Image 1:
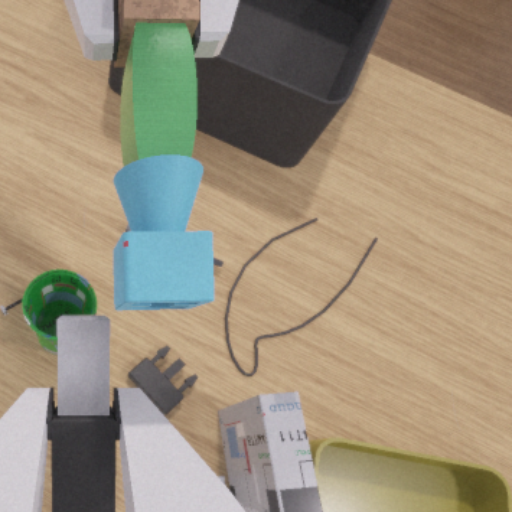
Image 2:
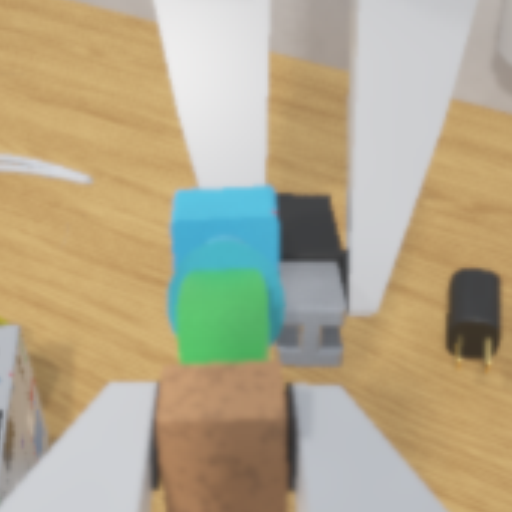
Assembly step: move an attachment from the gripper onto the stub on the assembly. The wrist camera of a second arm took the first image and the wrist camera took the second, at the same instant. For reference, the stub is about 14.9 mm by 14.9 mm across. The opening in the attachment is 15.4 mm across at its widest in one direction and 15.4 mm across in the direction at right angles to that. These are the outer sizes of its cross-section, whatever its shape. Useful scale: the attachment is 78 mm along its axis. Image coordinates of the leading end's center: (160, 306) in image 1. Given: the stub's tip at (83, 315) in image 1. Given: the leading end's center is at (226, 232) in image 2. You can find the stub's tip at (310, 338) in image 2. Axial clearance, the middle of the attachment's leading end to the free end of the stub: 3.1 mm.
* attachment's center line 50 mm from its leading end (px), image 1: (155, 101)
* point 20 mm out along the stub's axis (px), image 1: (83, 247)
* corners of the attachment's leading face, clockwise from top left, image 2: (173, 189), (274, 184), (277, 274), (181, 278)
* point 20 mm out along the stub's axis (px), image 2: (315, 380)
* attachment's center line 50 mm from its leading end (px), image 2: (225, 362)
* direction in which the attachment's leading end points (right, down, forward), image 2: [0.02, -0.51, 0.86]
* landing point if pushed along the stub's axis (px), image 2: (227, 228)
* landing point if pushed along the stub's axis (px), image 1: (160, 319)

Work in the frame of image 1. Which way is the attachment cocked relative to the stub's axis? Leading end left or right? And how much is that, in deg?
right, 2 degrees

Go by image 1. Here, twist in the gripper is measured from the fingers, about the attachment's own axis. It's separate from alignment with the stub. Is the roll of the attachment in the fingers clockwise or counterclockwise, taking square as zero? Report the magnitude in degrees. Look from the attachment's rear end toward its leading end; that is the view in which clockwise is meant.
counterclockwise, 4 degrees

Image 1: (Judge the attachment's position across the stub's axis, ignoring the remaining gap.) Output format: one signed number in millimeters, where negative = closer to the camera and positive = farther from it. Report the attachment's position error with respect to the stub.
-23.8

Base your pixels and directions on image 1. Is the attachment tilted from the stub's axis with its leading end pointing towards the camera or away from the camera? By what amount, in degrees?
towards, 6 degrees

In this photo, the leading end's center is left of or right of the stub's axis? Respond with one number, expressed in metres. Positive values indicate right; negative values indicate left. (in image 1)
0.0205

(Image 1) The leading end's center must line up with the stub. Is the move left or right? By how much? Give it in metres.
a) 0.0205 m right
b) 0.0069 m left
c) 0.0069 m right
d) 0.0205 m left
d

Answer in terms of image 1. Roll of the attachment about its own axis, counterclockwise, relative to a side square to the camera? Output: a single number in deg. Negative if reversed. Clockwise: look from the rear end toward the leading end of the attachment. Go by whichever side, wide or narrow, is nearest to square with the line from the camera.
13

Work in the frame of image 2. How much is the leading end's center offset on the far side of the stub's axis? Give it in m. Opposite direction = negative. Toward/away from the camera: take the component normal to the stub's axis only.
-0.0264

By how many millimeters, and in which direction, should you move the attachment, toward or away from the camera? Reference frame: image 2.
26.4 mm away from the camera
